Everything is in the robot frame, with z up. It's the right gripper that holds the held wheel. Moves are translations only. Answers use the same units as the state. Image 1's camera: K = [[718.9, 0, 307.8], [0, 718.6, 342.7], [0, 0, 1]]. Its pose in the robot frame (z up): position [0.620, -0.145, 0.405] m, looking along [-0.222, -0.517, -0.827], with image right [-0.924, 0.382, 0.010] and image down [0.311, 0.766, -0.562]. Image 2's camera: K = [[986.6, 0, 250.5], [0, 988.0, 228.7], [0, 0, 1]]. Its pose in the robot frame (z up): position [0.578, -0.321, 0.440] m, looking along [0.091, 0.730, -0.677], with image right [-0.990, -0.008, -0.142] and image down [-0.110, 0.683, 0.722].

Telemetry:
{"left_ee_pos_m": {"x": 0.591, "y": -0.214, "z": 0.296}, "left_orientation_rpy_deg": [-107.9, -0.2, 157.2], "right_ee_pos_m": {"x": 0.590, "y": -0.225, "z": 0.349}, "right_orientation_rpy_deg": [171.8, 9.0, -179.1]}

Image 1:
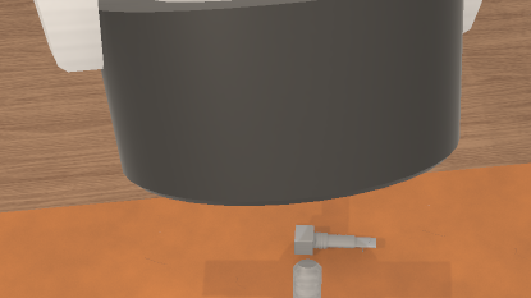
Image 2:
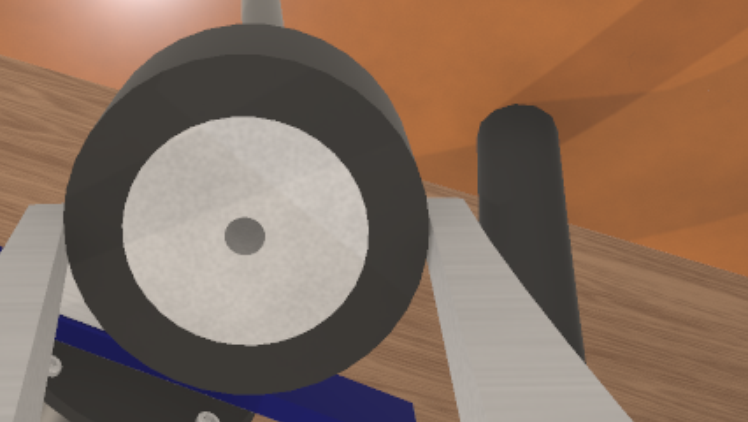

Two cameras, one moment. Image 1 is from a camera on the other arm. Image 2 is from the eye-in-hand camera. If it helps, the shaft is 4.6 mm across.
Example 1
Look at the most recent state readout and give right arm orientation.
[171.8, 9.0, -179.1]

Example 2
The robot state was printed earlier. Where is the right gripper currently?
{"x": 0.590, "y": -0.225, "z": 0.349}
